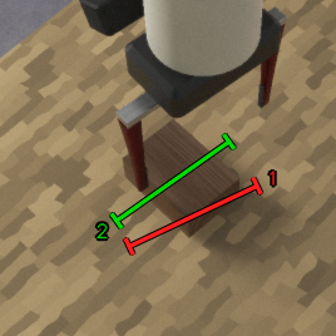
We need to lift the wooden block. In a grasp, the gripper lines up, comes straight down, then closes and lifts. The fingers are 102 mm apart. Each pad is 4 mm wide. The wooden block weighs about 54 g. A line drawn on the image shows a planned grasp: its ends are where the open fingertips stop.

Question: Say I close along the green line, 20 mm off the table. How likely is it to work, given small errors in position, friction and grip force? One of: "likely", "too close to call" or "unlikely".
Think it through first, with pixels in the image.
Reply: Open fingertips: (116, 220) and (228, 141)
Way in: clear.
The fingers overlap it by 7 mm from their tips.
Width at the pads: 48 mm
Once gripped, the pads press on it head-on.
Weight: about 54 g
Center of mass: (181, 177), 2 mm horizontally from the middle of where it's gripped
The pads can hold that.
Answer: likely
